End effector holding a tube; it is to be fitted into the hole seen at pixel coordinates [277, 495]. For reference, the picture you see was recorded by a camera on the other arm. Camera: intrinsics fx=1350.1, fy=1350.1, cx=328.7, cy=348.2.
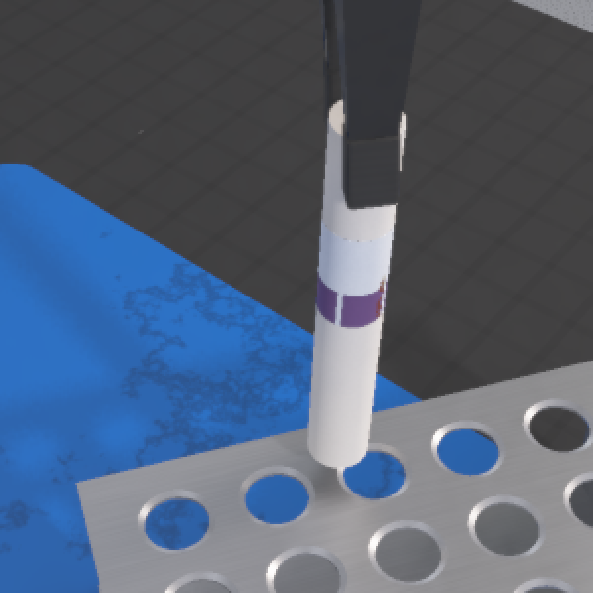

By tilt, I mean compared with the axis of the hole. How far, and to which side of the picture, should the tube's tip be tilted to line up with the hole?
3° to the right

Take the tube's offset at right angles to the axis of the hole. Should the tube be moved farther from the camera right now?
No

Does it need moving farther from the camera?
No.

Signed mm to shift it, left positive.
15.5 mm

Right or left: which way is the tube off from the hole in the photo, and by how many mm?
Right, 15.5 mm

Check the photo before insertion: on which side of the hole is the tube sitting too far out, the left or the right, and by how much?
The right, 15.5 mm
